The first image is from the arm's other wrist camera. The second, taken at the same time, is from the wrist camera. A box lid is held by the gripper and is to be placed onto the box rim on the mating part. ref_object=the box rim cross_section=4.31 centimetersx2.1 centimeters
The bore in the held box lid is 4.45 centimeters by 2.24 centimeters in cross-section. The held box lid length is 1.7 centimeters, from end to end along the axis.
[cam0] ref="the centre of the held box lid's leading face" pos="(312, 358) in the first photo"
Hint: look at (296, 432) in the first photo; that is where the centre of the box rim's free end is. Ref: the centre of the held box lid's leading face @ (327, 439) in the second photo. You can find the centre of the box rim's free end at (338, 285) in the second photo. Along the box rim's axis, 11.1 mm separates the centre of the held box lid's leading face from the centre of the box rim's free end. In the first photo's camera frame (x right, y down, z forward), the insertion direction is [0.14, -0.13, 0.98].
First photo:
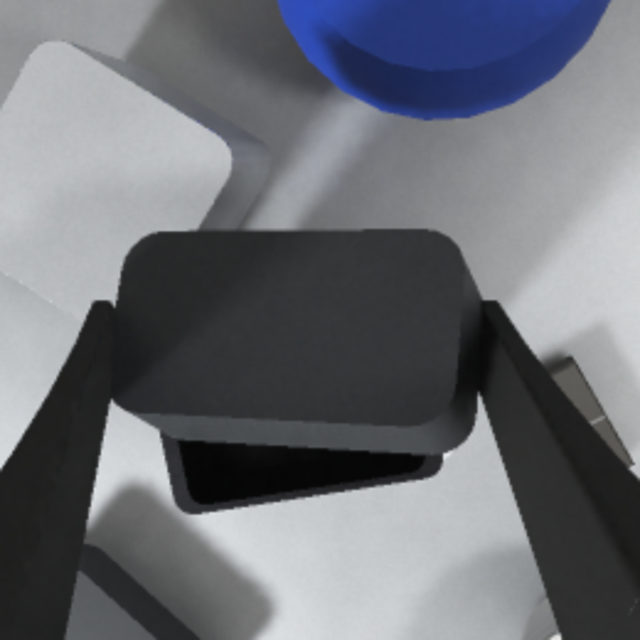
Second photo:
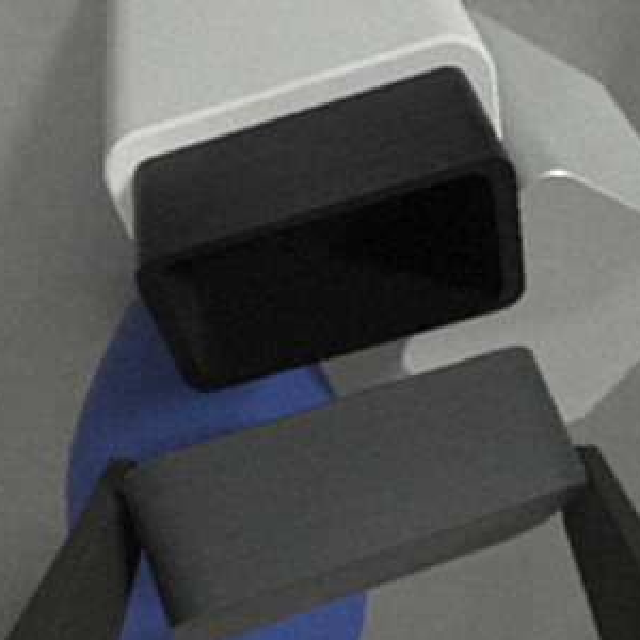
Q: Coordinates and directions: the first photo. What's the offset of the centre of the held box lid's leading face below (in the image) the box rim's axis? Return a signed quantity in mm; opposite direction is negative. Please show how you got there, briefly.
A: Leading end at (312, 358), box rim at (296, 432)
Gap along the axis ≈ 11.1 mm
Pushed straight on, it lands at (319, 346)
Its miss has a component of 86.2 px up in the image
Scale that way ≈ 6.35 px/mm
Offset = 86.2 / 6.35 = 13.6 mm
=> -13.6

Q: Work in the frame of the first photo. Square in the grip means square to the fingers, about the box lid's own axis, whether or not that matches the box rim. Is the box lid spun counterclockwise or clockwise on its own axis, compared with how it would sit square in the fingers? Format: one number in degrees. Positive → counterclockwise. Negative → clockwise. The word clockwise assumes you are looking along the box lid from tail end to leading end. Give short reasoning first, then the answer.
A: Across its leading end, its midline runs from (302, 447) to (322, 272)
Square in the fingers, that would run from (314, 447) to (311, 273)
So it's rolled about 8° clockwise
=> -8

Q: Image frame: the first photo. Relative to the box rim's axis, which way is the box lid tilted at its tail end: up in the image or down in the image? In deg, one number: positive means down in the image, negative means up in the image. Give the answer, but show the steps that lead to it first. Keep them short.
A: Leading end at (312, 358)
10 mm back along its center line: (292, 337)
If it were straight, that would be at (306, 370)
The difference has a component of 30.5 px up in the image
At about 7.21 px/mm, that's 30.5 / 7.21 = 4.2 mm
Its tail end leans asin(4.2 / 10) = 25° that way, so its leading end points down in the image
=> -25

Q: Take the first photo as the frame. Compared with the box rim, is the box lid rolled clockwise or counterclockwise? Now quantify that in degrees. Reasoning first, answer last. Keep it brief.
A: Across its leading end, its midline runs from (302, 447) to (322, 272)
Matched to the box rim, that would run from (322, 446) to (303, 274)
So it's rolled about 13° clockwise
=> 13° clockwise
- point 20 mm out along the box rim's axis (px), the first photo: (281, 464)
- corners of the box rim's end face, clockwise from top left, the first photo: (150, 390), (422, 342), (446, 475), (177, 517)
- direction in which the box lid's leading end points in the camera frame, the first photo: [0.33, 0.31, 0.89]
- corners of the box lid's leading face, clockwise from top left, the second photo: (114, 467), (544, 333), (483, 419), (141, 530)
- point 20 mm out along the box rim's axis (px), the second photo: (368, 405)
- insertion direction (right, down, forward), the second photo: [-0.15, -0.76, 0.63]
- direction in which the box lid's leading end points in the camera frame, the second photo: [-0.35, -0.91, 0.21]
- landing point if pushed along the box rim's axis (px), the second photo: (314, 377)

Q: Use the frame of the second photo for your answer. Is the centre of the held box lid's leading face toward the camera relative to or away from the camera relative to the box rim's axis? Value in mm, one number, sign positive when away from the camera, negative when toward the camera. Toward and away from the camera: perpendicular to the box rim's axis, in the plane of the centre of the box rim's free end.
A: 13.0

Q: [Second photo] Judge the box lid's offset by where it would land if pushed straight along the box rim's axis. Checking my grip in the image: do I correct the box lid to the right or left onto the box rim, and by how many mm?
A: Right, 5.2 mm

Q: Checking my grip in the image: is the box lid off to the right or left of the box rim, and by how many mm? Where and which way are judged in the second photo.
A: Left, 5.2 mm

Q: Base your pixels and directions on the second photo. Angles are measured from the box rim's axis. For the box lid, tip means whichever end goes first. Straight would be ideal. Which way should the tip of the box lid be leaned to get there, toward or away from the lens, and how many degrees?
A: Away from the lens, 27°

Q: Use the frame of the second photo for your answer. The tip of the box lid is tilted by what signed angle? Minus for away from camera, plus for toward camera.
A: +27°
